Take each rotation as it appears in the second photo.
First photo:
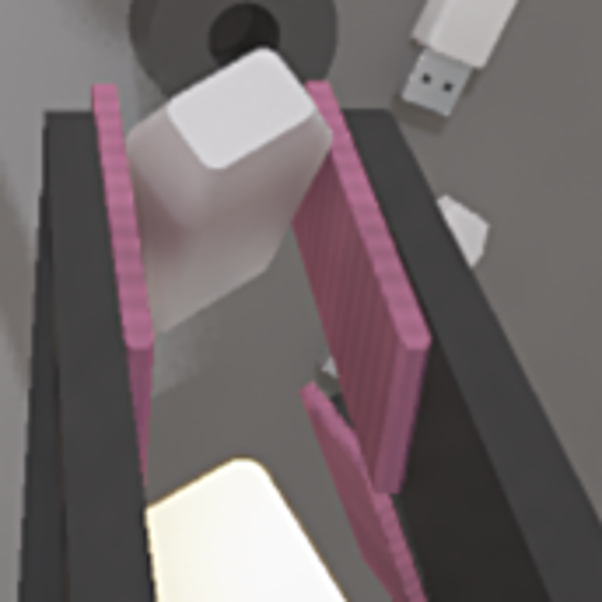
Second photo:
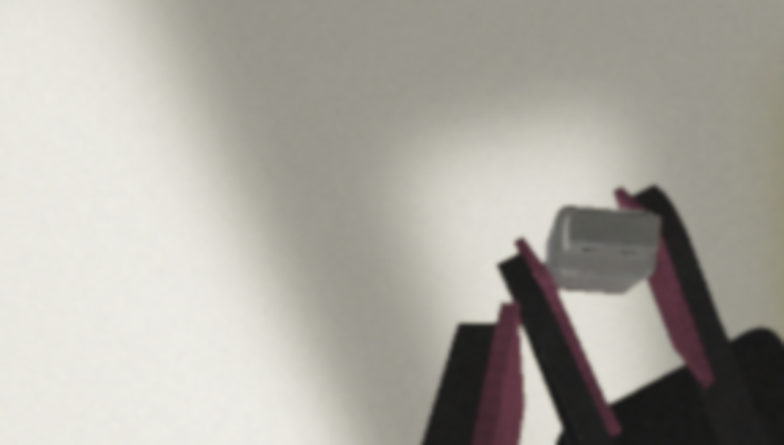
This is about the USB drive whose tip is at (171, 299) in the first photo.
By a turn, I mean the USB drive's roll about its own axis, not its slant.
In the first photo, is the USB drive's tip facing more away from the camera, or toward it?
Away

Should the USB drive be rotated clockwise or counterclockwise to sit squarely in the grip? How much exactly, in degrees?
Counterclockwise, 31 degrees

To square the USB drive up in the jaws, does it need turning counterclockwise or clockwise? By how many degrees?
Counterclockwise, 31 degrees

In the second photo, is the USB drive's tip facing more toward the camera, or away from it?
Toward
